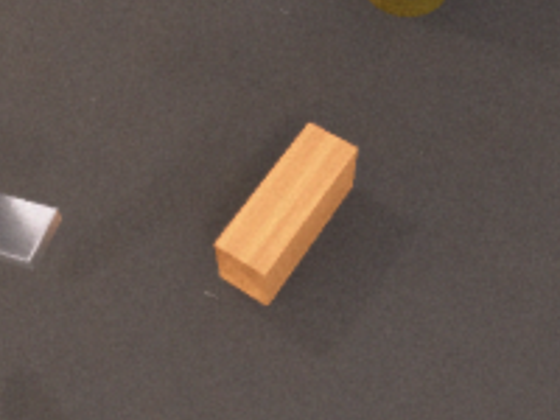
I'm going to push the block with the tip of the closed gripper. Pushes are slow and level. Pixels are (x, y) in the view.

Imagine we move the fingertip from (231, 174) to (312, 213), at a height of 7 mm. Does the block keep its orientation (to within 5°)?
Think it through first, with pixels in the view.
In the view, it goes mostly right.
The center of mass is at (288, 213). Projected to the push's height, it's at (288, 222).
The push's line passes above the center of mass.
Pushing right, above the center of mass, turns it clockwise.
Answer: No.
